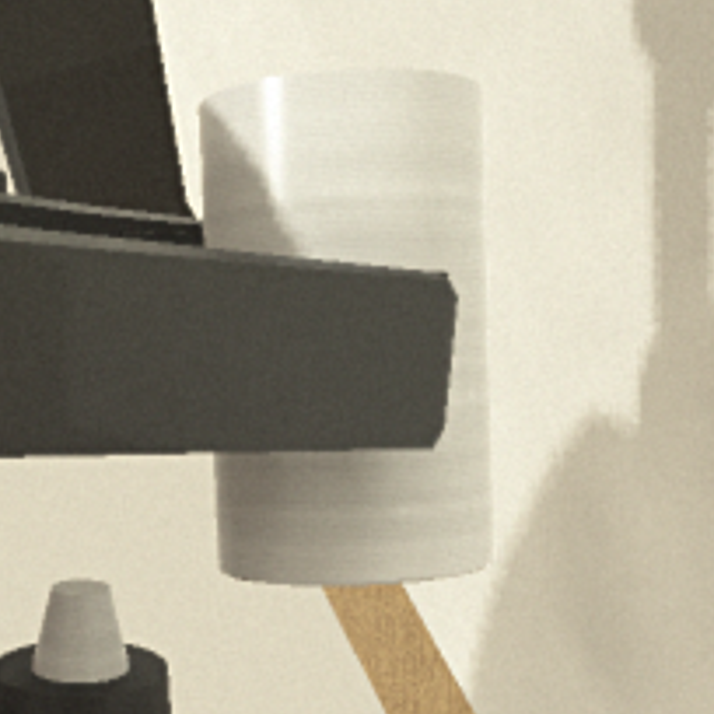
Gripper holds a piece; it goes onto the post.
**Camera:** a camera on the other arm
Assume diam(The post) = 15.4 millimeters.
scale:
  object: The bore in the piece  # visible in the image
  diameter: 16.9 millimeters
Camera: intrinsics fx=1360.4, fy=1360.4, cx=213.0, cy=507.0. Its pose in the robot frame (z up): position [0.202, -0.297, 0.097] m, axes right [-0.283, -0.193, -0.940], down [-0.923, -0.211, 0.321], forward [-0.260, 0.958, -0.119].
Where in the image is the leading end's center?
(355, 565)
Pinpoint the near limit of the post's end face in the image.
(77, 595)
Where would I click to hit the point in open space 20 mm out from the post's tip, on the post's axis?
(82, 328)
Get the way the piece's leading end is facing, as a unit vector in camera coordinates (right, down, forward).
[0.04, 0.99, 0.09]
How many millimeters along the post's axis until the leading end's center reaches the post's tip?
2.7 mm
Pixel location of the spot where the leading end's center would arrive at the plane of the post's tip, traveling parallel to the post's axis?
(353, 600)
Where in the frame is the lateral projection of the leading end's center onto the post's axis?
(81, 553)
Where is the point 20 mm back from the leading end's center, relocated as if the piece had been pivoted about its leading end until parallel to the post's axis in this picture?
(368, 300)
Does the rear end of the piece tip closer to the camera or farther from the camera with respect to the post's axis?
Farther
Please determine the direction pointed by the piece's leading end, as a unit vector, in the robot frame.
[-0.95, -0.13, 0.27]
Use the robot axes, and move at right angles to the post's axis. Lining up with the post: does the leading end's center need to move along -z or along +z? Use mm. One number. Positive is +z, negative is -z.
19.3
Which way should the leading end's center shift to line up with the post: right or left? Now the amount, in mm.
21.1 mm left
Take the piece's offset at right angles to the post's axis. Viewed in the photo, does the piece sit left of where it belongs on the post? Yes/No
No
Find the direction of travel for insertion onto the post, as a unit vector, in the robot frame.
[-0.95, 0.00, 0.31]
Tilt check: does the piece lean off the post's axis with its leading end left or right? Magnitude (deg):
4 deg right
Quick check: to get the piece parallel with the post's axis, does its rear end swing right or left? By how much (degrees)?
4 deg right
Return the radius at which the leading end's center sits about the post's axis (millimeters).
21.1
